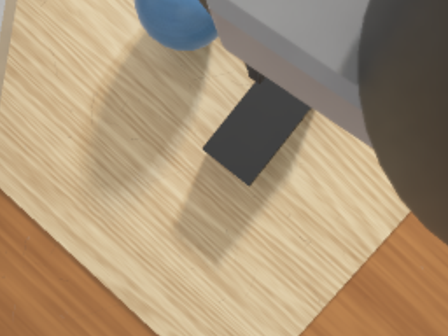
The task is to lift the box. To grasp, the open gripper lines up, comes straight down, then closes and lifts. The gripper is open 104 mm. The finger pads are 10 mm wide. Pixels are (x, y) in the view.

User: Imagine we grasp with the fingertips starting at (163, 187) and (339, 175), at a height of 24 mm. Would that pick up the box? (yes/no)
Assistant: no
